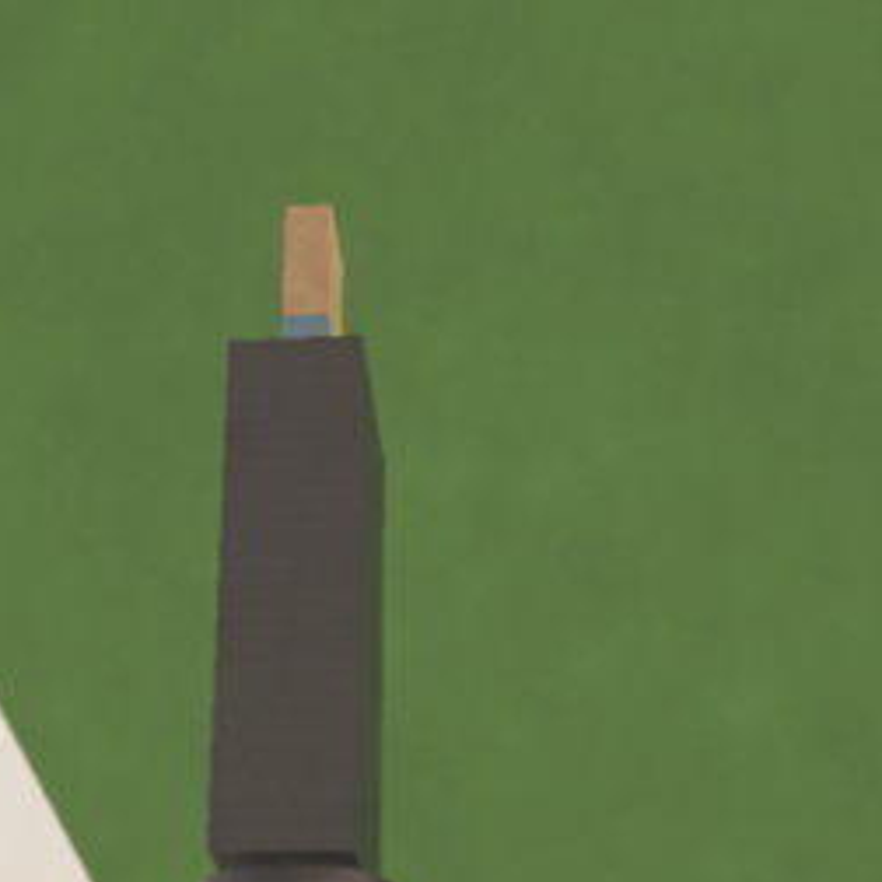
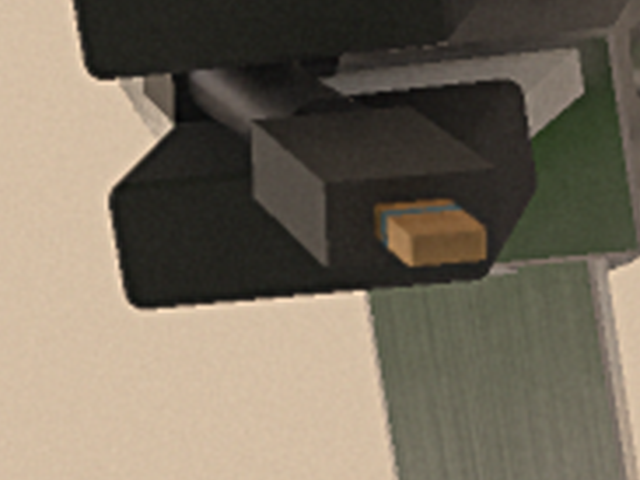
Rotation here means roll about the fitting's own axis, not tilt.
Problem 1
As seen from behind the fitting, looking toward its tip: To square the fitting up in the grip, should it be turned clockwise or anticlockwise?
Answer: Clockwise
